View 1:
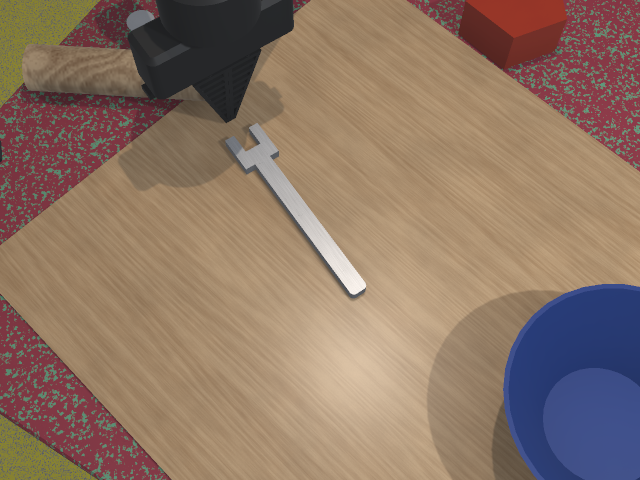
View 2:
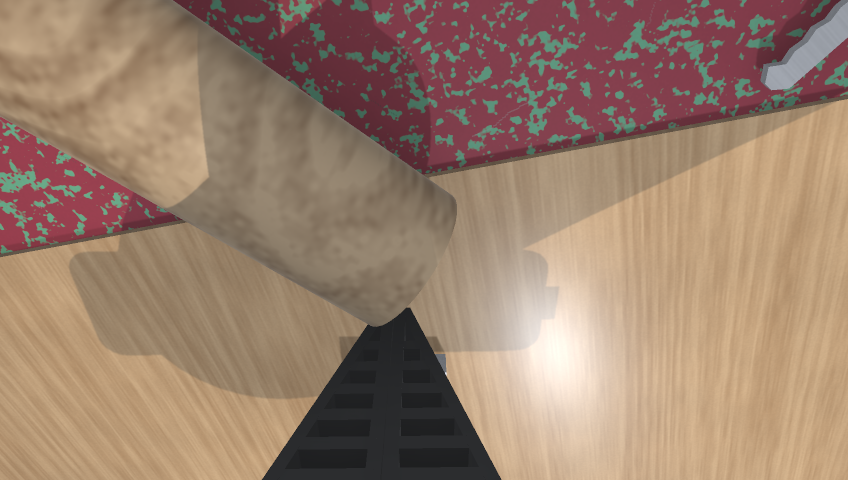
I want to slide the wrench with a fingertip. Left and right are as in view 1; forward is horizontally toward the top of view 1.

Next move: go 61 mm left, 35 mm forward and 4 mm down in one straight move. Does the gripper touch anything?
Yes
